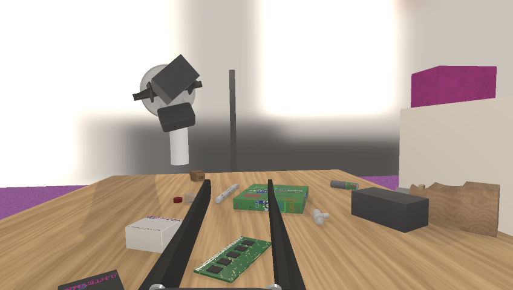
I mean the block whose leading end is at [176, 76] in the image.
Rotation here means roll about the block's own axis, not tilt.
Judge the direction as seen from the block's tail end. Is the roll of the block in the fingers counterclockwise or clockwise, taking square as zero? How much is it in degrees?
clockwise, 29°
